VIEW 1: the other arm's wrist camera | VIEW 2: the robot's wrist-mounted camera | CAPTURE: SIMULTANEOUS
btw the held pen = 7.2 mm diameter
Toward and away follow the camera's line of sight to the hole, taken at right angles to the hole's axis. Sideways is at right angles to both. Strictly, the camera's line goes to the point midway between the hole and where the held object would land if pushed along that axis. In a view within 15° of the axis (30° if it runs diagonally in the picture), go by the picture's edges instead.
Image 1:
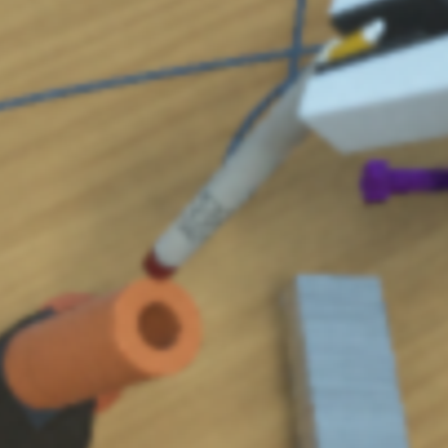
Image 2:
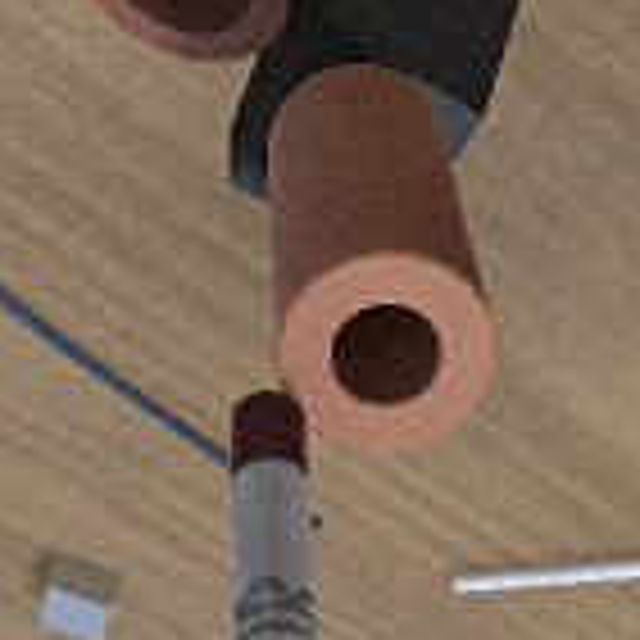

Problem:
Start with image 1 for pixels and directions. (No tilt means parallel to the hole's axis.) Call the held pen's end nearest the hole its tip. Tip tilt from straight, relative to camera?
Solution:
10° away from the camera.
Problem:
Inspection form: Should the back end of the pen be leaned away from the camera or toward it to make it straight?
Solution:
The back end should be leaned 10° away from the camera.
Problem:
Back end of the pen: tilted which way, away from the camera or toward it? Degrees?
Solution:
Toward the camera, 10°
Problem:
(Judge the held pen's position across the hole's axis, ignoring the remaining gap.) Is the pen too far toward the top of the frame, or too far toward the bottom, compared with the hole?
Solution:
Too far toward the top
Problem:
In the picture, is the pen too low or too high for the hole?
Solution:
It's too high in the picture.
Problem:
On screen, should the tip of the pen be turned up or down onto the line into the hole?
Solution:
up
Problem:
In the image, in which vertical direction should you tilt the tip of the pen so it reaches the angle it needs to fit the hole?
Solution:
Up
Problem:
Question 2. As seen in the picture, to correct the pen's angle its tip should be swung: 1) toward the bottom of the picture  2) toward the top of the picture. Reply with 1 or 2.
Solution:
2
